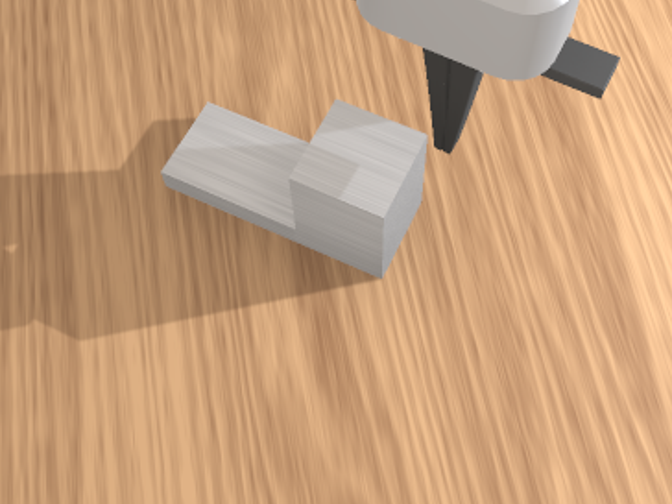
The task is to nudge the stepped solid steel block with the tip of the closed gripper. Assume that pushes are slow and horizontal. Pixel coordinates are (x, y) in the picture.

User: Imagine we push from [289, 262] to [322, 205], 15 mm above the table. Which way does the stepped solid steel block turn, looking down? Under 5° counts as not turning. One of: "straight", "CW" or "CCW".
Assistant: straight

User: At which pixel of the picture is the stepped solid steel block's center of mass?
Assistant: [329, 185]

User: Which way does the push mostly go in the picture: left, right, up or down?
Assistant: up
